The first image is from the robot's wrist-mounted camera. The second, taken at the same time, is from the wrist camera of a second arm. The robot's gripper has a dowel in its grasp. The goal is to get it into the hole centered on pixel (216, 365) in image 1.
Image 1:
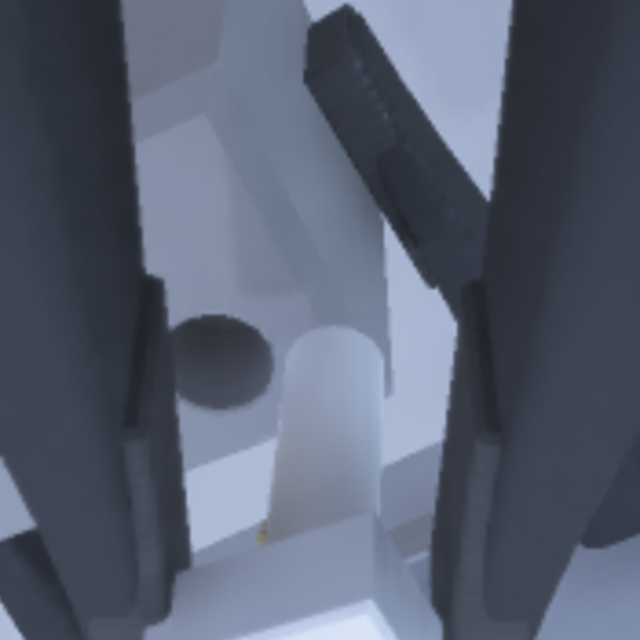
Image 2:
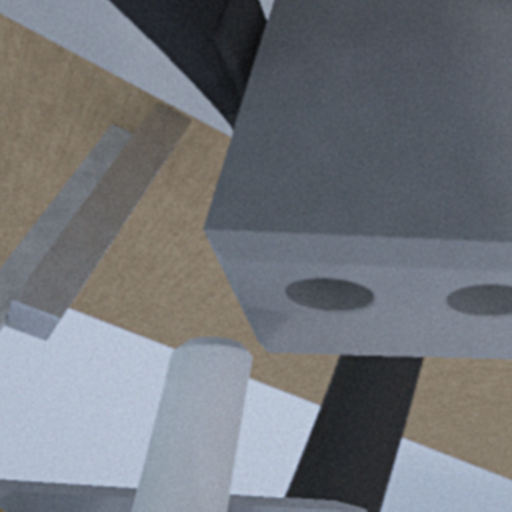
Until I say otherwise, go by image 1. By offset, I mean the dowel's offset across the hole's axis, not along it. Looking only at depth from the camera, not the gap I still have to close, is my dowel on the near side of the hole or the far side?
It's on the near side.
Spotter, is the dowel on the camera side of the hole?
Yes
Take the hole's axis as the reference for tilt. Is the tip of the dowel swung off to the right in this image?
Yes.
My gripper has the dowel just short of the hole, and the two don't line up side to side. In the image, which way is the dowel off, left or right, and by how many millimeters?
Right, 9.9 mm
